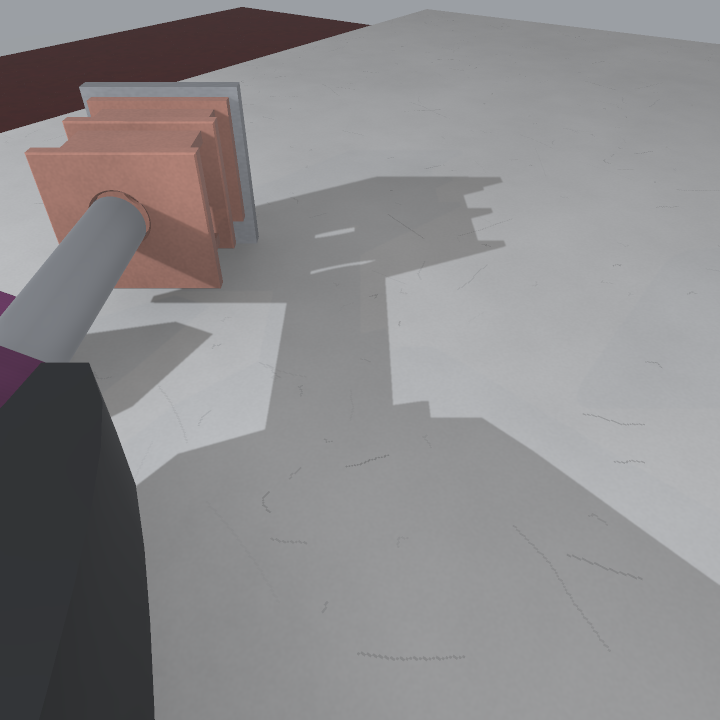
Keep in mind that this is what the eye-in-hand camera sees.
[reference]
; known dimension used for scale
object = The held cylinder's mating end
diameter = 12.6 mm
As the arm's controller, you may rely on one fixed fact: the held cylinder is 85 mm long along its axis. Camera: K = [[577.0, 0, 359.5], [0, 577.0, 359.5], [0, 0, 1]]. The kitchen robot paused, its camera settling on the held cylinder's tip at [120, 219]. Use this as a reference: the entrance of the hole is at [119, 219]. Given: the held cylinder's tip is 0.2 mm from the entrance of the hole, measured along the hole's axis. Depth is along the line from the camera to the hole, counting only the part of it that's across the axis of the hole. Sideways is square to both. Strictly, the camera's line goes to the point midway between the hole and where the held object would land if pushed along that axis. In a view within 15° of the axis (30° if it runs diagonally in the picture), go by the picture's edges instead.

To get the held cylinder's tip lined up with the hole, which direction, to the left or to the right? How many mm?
0.1 mm left

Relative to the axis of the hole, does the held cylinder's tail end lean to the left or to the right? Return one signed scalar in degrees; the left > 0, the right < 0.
0
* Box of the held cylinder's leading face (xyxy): [99, 200, 140, 237]
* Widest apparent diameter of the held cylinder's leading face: 44 px
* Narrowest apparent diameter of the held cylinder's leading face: 33 px
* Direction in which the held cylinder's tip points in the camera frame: [0.00, -0.64, 0.77]
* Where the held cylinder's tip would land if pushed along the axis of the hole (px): [120, 218]
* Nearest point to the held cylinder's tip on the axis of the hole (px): [119, 219]
